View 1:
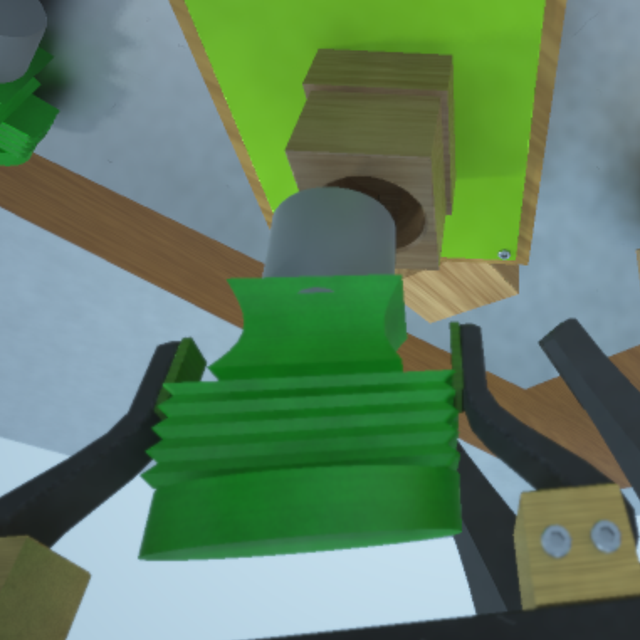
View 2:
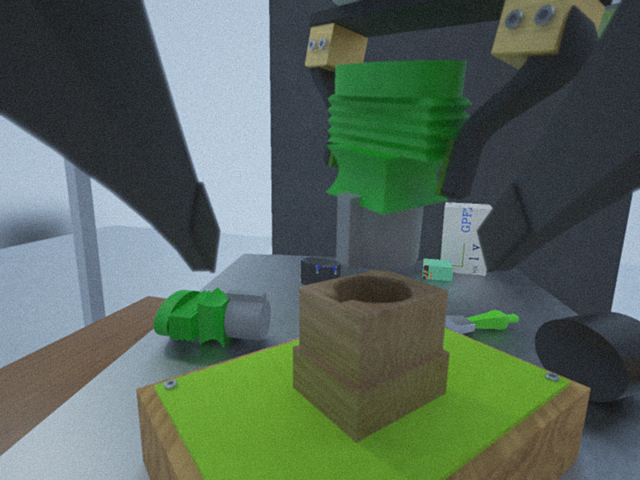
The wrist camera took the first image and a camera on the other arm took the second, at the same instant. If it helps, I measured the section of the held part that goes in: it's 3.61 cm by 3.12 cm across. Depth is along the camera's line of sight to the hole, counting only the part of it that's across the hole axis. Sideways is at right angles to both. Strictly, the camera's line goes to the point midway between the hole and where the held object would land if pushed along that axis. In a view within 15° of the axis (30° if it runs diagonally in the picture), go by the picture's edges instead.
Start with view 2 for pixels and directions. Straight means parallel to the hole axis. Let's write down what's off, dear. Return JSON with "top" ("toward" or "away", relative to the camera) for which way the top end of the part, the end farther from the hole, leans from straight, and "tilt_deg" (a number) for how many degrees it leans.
{"top": "toward", "tilt_deg": 9}
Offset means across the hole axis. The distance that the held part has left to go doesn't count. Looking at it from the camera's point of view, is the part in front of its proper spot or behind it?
behind
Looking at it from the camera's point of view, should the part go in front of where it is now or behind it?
front
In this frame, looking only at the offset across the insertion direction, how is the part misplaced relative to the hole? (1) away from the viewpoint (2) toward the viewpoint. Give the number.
1
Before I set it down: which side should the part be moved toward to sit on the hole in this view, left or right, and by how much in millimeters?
Left, 2.4 millimeters
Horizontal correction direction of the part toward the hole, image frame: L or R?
L
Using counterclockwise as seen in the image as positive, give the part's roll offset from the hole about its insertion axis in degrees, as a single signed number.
-4
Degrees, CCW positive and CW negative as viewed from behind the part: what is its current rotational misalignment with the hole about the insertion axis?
-4°
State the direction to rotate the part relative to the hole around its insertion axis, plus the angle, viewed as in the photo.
counterclockwise, 4°
